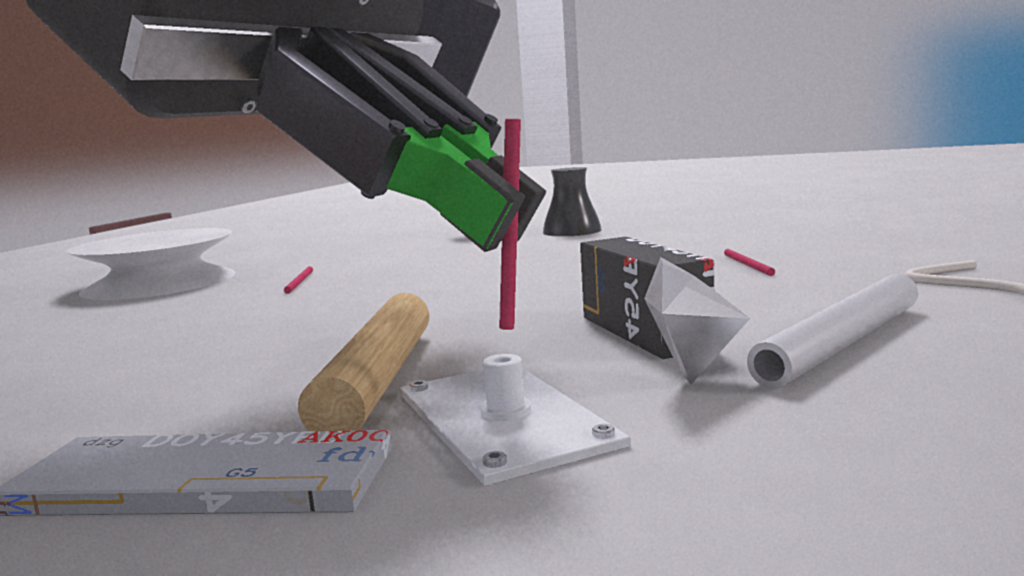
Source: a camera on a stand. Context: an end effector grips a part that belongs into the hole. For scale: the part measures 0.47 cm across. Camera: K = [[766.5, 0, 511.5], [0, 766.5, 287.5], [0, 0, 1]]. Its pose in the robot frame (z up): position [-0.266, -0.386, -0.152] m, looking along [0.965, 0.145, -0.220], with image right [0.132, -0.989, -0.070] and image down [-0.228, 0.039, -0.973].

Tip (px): (506, 328)
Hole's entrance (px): (502, 359)
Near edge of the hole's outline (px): (502, 362)
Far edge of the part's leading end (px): (506, 327)
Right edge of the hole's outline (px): (510, 358)
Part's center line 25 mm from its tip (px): (509, 246)
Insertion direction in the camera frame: [0.07, 0.97, 0.22]
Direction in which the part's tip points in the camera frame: [-0.03, 0.99, 0.16]
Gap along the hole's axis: 1.00 cm
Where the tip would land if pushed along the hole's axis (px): (509, 360)
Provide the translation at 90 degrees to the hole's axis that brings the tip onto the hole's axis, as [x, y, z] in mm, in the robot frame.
[0.9, 2.3, 0.0]
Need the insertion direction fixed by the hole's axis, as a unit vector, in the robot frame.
[0.00, 0.00, -1.00]
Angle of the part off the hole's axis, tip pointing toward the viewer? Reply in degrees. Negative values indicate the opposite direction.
+3
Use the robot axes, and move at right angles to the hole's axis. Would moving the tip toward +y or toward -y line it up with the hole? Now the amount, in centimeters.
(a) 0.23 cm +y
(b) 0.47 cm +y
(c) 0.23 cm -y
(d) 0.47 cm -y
a
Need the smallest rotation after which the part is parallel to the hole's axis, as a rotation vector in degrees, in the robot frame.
[-5, -4, 0]
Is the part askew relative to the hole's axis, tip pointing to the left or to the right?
Left
